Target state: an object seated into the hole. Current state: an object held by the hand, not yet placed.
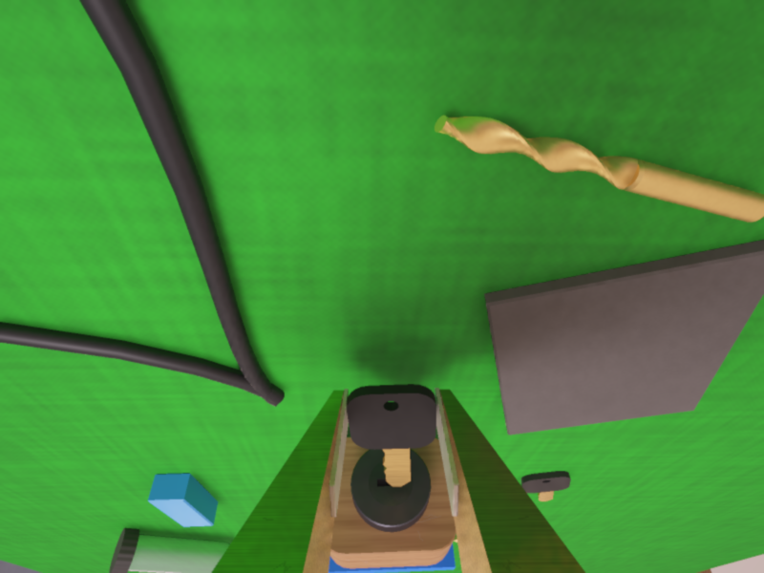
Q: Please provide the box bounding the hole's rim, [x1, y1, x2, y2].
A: [377, 478, 404, 486]
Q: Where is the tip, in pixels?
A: [396, 483]
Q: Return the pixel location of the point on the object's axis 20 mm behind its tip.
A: [394, 445]
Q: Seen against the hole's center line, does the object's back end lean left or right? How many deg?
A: 3.0 degrees left
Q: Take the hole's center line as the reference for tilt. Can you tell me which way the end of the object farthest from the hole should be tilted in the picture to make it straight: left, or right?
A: Right
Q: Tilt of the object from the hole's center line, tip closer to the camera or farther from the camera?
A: closer
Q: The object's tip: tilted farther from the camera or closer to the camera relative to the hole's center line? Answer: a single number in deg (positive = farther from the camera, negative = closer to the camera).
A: -13.5
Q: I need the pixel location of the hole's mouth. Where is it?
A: [390, 482]
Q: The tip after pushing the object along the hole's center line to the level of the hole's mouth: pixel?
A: [396, 491]
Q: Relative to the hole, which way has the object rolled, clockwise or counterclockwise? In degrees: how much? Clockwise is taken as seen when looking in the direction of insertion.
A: 1.7 degrees clockwise
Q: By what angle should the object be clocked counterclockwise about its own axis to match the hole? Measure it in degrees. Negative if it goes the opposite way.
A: +1.7
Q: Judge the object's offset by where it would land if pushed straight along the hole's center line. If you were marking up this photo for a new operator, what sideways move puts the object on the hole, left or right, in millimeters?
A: Left, 2 mm
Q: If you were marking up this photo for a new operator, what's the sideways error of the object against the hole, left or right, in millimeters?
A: Right, 2 mm
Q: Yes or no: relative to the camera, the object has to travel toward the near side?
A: No
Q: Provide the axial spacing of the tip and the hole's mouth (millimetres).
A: 8
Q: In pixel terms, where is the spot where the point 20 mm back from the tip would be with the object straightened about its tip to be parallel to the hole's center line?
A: [397, 461]
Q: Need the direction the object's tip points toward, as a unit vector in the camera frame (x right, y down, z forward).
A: [0.06, 0.81, 0.59]
